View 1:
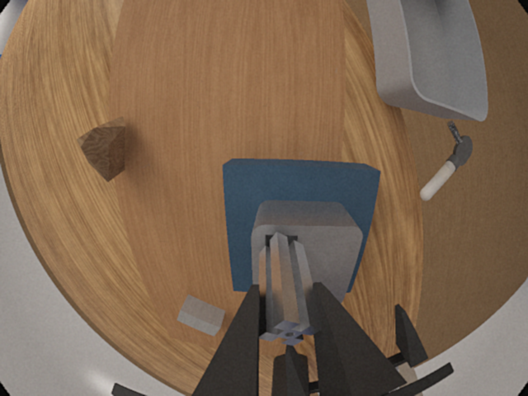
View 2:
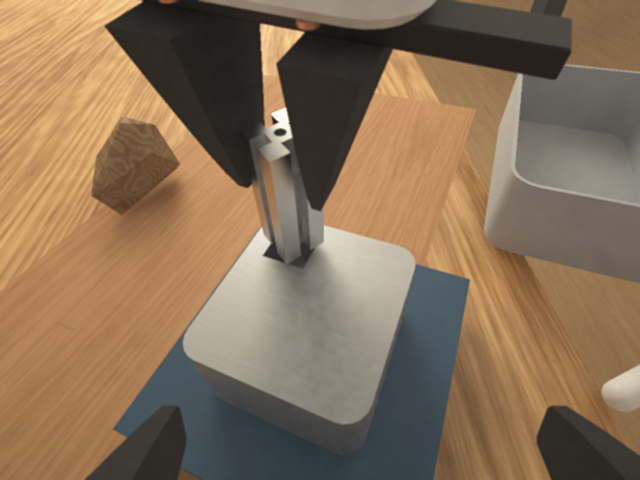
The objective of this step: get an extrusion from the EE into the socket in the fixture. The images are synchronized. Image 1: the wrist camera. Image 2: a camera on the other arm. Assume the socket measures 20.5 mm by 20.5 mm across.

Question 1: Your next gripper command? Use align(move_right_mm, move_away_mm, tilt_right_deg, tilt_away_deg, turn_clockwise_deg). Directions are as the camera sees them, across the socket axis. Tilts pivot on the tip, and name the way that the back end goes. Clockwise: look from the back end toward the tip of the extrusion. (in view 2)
align(-1.0, -1.6, -1, 7, -32)
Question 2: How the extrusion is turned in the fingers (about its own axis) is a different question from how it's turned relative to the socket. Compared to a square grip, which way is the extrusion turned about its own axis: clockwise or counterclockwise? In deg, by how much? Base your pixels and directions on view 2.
clockwise, 32°
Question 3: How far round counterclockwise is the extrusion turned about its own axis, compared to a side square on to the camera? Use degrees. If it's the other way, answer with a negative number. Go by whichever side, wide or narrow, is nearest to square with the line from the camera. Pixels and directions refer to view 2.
27
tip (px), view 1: (281, 249)
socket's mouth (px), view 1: (281, 248)
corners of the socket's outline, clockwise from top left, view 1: (265, 234), (297, 235), (295, 261), (265, 260)
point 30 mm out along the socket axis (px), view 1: (280, 279)
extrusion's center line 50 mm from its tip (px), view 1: (288, 318)
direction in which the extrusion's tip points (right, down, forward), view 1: [0.00, -0.43, 0.90]
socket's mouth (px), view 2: (292, 245)
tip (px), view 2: (293, 237)
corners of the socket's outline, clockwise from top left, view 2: (282, 225), (321, 236), (303, 268), (262, 255)
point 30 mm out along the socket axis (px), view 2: (284, 196)
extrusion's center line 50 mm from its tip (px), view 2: (282, 153)
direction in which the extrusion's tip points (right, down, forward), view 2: [0.01, 0.58, 0.82]
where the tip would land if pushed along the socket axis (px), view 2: (294, 243)
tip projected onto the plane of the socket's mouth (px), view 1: (281, 246)
